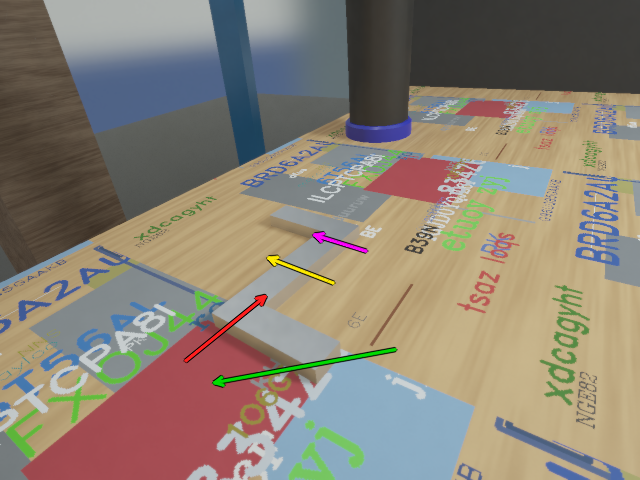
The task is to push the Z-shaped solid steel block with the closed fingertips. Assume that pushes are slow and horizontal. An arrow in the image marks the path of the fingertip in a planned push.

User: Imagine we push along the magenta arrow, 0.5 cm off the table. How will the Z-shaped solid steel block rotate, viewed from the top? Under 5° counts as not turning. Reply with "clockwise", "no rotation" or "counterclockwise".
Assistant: counterclockwise
